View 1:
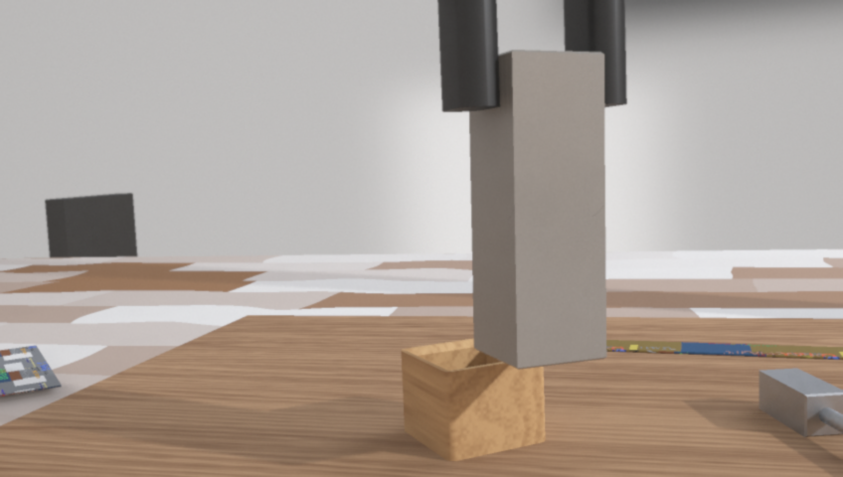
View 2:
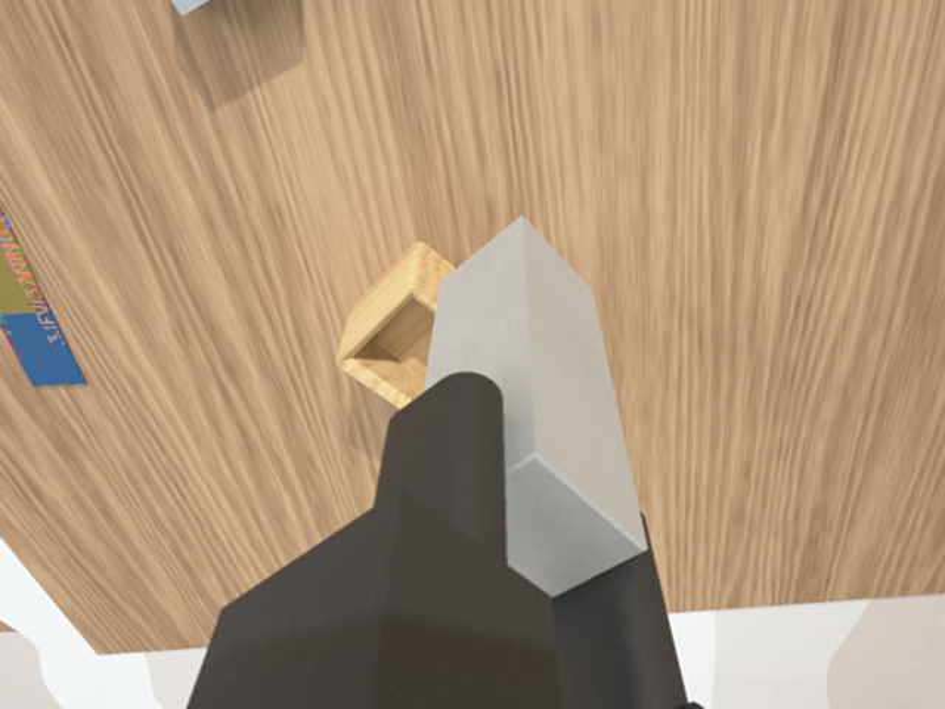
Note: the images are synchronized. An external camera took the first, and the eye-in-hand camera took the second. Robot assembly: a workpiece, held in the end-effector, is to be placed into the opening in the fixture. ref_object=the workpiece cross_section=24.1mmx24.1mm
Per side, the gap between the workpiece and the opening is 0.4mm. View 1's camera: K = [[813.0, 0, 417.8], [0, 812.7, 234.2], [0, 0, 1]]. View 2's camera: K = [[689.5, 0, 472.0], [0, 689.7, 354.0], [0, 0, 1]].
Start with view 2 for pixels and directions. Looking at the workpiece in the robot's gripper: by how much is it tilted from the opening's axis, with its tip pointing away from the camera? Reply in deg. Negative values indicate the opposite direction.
0

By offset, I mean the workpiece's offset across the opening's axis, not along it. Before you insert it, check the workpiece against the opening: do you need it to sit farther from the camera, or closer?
Farther

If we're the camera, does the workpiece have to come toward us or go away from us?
away from us

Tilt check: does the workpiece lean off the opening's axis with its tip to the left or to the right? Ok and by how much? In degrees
right, 1 degree

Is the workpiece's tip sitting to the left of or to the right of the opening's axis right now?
right

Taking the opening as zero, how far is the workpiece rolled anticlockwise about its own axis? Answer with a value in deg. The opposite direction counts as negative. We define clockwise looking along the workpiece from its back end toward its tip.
-4

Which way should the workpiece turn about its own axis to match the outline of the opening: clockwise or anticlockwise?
anticlockwise
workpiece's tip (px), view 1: (538, 354)
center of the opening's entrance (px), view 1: (469, 352)
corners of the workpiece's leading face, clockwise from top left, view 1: (476, 349), (555, 341), (603, 359), (518, 369)
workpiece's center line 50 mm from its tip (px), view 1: (535, 152)
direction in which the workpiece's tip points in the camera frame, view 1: [0.03, 1.00, 0.08]
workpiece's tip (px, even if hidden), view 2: (516, 284)
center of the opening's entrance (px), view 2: (418, 360)
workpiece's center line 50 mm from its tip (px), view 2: (520, 433)
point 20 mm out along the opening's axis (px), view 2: (411, 411)
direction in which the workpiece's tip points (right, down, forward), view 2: [0.04, -0.57, 0.82]
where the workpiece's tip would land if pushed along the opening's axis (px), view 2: (515, 270)
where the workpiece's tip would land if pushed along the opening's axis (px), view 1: (538, 380)

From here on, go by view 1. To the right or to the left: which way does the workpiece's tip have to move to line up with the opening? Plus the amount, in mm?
left, 18.1 mm

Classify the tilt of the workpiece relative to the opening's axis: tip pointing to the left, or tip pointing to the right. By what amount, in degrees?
left, 1 degree
